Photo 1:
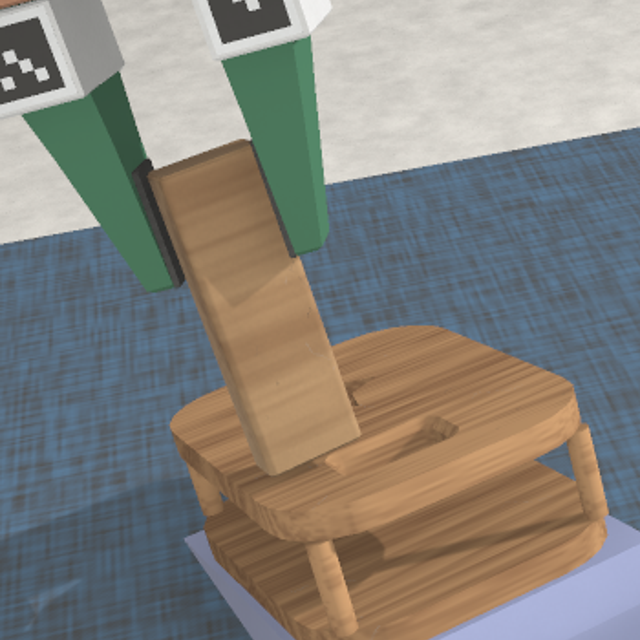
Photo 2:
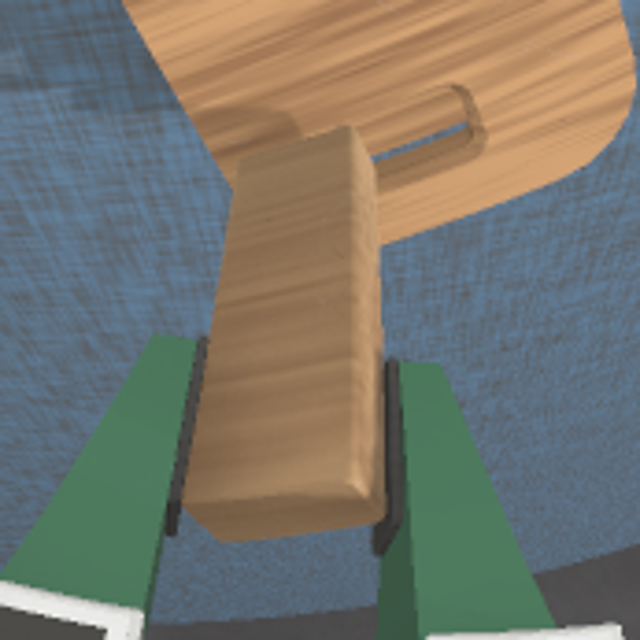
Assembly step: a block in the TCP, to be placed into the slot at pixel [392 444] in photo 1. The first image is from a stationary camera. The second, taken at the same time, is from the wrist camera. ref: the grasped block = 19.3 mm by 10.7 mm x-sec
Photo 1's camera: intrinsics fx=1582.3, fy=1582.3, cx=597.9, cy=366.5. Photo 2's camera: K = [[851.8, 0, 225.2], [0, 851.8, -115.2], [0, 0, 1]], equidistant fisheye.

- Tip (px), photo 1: (309, 451)
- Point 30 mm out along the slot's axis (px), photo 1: (351, 301)
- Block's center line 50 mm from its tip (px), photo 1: (221, 208)
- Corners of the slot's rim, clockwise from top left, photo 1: (330, 457), (427, 417), (453, 432), (354, 473)
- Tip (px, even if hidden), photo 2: (306, 165)
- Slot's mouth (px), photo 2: (404, 143)
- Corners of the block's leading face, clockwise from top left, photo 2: (239, 159), (351, 125), (372, 170), (264, 202)
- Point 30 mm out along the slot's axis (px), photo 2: (429, 278)
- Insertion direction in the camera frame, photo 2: [0.06, -0.32, 0.94]
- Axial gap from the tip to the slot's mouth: 3 mm
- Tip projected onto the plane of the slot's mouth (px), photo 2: (306, 152)
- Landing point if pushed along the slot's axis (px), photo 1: (314, 466)
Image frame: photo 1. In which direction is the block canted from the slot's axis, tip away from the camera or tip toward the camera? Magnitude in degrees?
Away, 1°
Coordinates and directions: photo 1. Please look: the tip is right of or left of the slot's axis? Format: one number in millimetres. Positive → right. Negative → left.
-15
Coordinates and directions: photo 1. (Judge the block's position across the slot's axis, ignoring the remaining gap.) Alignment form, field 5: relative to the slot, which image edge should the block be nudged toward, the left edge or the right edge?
Right edge
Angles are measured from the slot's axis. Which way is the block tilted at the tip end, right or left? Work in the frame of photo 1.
Right
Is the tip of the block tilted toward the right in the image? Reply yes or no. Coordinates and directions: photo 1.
yes
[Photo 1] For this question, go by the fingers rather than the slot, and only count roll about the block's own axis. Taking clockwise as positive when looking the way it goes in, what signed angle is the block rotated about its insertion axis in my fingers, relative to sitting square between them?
-30°
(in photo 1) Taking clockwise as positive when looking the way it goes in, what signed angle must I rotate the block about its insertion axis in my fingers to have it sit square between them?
30°
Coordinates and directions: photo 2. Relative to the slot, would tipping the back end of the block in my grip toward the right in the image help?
Yes
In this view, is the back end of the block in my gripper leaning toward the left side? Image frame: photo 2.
Yes
